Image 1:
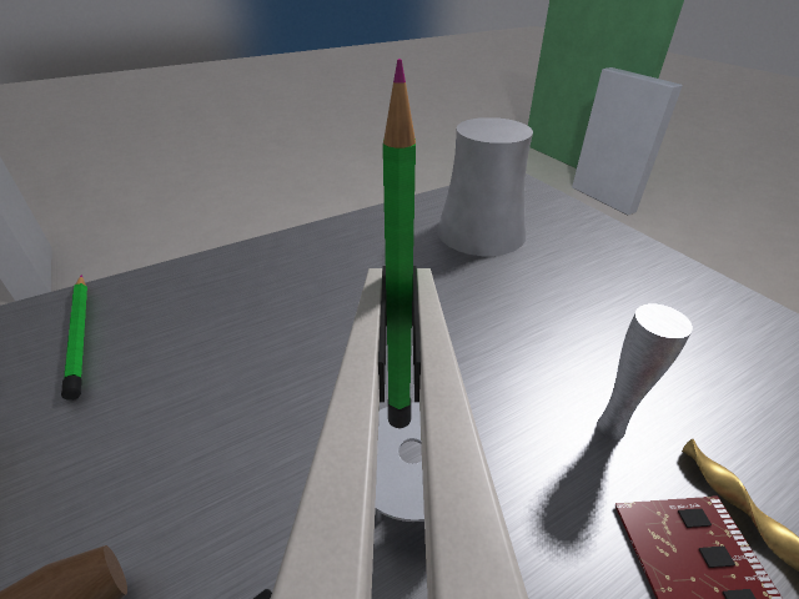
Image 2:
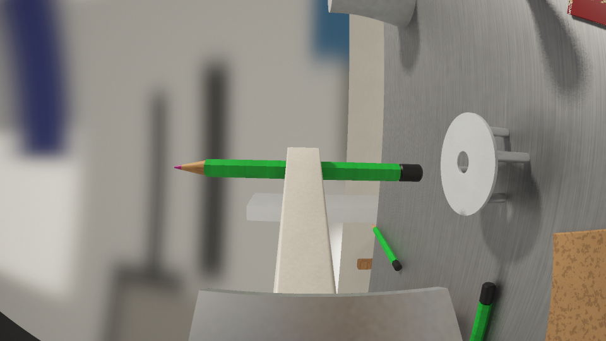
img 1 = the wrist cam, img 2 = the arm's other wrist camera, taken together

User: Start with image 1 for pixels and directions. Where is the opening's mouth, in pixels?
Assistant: (412, 450)
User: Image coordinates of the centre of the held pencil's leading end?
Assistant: (399, 420)
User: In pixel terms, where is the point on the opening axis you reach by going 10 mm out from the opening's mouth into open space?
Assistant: (412, 435)
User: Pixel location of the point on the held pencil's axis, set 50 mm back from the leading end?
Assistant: (399, 307)
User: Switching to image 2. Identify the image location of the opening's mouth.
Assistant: (462, 162)
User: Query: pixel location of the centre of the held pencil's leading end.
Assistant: (420, 173)
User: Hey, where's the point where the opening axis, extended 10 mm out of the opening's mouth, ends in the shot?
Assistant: (444, 161)
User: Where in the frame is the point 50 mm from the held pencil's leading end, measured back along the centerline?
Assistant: (309, 170)
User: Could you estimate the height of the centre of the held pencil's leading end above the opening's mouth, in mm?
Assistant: 22 mm
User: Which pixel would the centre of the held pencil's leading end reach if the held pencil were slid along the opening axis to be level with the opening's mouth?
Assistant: (461, 174)
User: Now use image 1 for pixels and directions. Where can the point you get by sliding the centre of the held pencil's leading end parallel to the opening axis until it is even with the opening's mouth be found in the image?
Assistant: (399, 457)
